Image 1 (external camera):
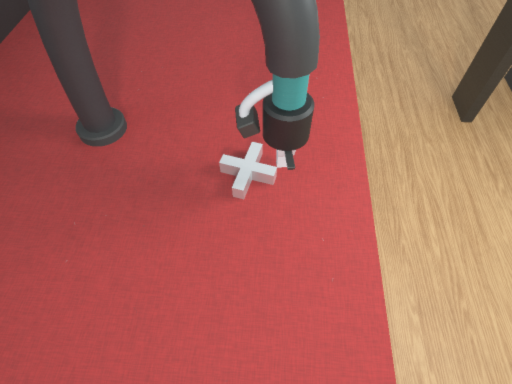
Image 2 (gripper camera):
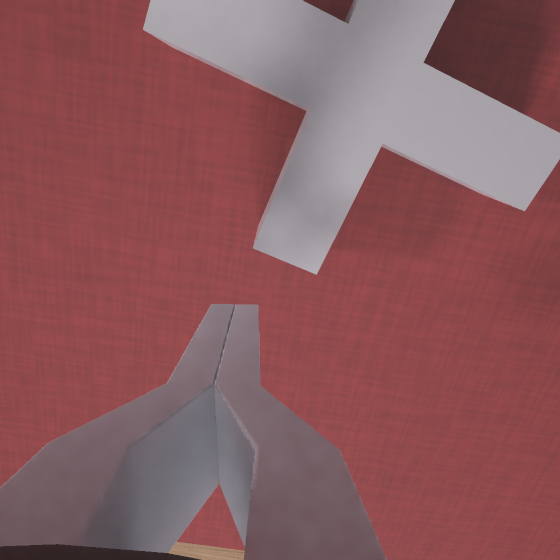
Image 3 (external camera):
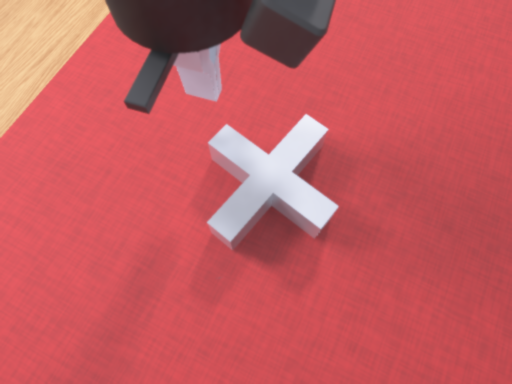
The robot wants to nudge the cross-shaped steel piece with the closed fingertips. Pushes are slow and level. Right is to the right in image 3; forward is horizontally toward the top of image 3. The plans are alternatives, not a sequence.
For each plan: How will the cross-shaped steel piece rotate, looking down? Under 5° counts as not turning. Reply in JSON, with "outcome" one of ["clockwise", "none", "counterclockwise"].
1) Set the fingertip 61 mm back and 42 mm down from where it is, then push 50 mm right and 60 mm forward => {"outcome": "clockwise"}
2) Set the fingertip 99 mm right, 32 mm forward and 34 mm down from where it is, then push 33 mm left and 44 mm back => {"outcome": "none"}
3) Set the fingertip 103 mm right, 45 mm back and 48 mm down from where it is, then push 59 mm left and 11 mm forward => {"outcome": "counterclockwise"}
